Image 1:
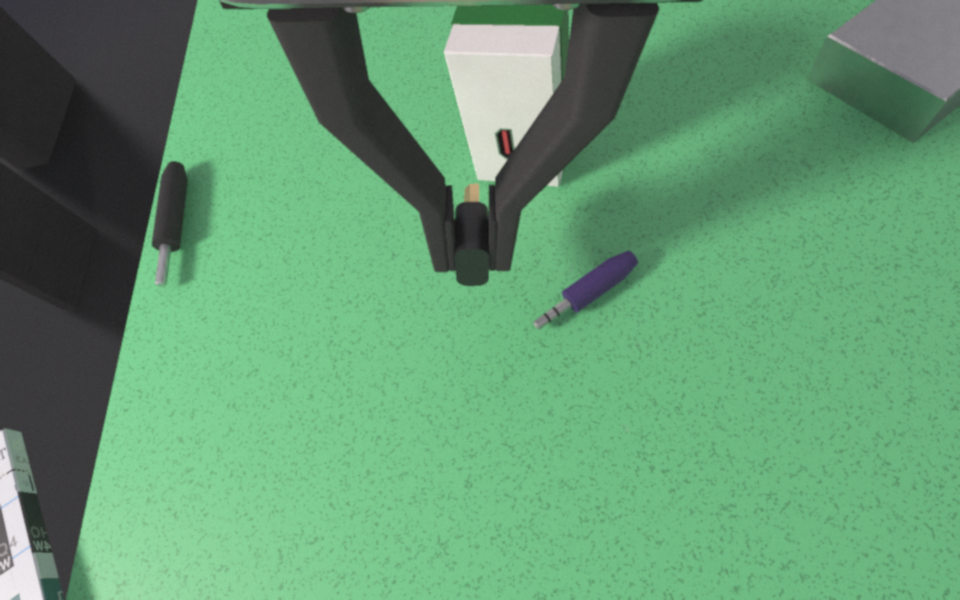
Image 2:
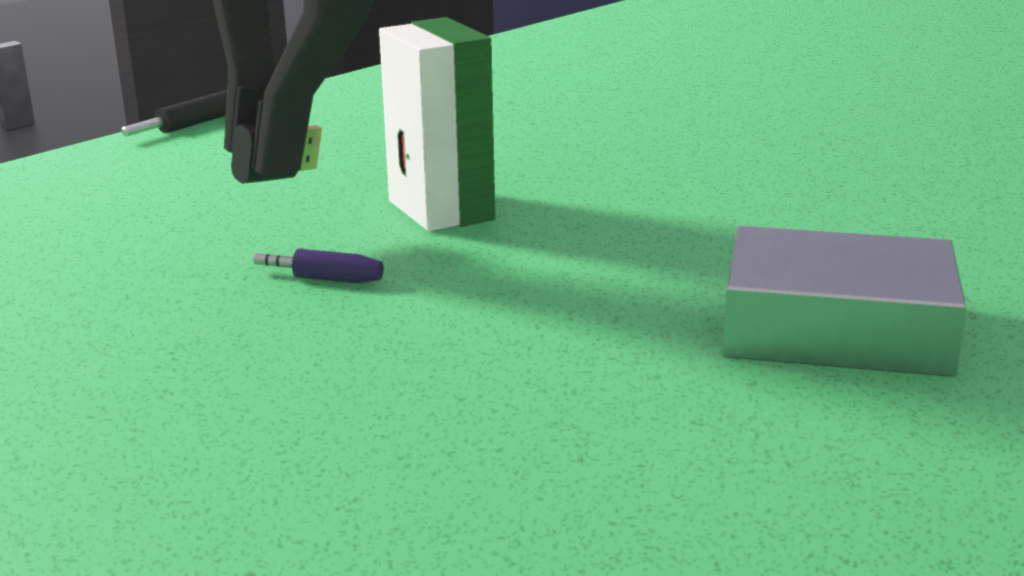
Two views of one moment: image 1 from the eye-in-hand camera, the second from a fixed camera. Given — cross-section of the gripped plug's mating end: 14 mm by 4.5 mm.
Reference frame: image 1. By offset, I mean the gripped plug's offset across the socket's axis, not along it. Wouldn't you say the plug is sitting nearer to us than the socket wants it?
Yes
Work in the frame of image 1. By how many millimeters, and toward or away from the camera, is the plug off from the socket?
3.7 mm toward the camera.
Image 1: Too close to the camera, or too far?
Too close.
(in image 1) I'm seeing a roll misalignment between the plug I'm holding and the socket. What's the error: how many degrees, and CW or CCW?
8° CW
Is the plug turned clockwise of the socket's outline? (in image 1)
Yes.
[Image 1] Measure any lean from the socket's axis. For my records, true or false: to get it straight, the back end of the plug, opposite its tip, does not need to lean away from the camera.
False
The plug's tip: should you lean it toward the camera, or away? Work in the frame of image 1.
toward
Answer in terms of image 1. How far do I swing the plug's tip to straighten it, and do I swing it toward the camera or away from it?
12°, toward the camera
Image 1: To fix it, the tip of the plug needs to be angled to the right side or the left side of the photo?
It needs to be angled to the right side.
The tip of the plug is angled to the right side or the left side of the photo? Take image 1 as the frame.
It is angled to the left side.
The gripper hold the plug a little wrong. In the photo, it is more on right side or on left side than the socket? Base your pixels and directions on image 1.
Left side
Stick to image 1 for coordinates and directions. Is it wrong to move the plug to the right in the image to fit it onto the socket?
No
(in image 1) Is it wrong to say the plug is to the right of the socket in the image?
Yes
